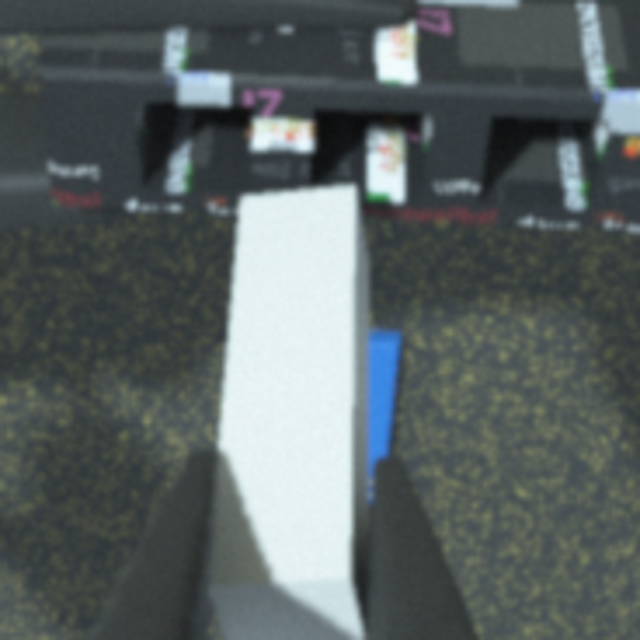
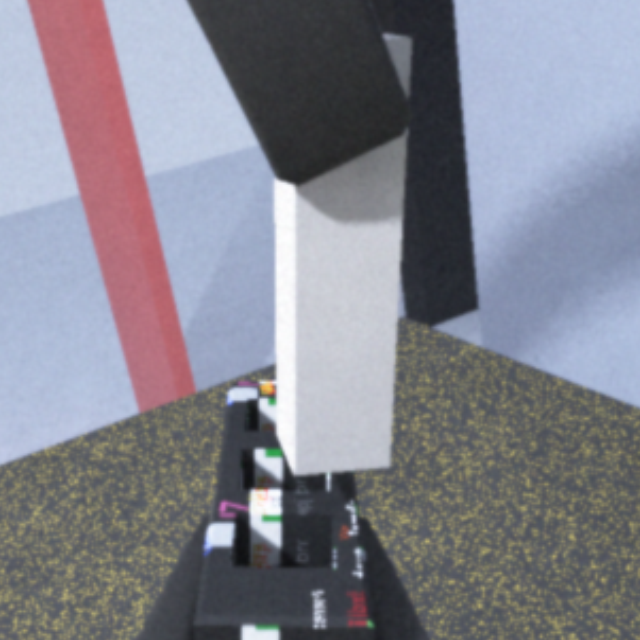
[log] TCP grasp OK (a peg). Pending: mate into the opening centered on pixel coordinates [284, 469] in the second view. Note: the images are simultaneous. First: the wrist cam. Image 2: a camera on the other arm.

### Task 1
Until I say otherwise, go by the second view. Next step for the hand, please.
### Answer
Twist the peg 11° clockwise, as seen from its rear end. Move the peg 0.0073 m left and 0.0072 m away from the camera. Then push it straight in.
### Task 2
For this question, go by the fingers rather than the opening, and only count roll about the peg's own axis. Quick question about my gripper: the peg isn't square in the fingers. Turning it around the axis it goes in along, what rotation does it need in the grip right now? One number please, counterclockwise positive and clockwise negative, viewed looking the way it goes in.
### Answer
-11°
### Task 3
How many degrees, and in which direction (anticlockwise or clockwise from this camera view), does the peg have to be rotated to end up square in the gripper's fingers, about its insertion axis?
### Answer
11°, clockwise
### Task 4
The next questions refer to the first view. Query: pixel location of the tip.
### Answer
(306, 233)
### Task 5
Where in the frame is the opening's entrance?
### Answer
(368, 155)
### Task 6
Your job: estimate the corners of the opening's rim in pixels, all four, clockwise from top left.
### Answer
(312, 107), (431, 112), (421, 201), (308, 196)
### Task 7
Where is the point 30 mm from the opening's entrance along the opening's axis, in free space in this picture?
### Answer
(367, 329)
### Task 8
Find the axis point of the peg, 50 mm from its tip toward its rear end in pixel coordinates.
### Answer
(292, 558)
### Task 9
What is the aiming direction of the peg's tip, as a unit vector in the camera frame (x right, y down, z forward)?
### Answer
[0.05, -0.73, 0.69]
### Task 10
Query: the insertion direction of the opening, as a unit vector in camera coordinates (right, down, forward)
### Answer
[0.04, -0.74, 0.68]
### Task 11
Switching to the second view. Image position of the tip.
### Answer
(331, 450)
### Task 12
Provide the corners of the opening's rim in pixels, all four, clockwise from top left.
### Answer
(241, 448), (328, 450), (331, 491), (237, 489)
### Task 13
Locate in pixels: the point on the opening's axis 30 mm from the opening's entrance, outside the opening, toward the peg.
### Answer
(286, 290)
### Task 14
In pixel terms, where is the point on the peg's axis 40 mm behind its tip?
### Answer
(337, 182)
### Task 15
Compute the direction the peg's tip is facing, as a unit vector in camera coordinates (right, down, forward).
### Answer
[0.01, 0.89, 0.45]
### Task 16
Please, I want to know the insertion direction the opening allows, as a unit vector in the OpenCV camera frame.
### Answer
[-0.01, 0.89, 0.45]
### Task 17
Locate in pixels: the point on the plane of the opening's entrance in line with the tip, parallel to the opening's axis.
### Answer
(330, 491)
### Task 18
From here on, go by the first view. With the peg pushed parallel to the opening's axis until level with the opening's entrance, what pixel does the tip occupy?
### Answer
(308, 195)
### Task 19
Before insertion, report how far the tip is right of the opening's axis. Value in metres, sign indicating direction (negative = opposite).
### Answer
-0.0076
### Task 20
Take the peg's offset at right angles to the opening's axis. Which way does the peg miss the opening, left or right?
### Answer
left
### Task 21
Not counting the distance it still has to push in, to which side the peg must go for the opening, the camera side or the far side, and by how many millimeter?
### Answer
To the camera side, 6.9 mm.
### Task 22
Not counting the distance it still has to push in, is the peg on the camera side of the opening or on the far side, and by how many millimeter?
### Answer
On the far side, 6.9 mm.
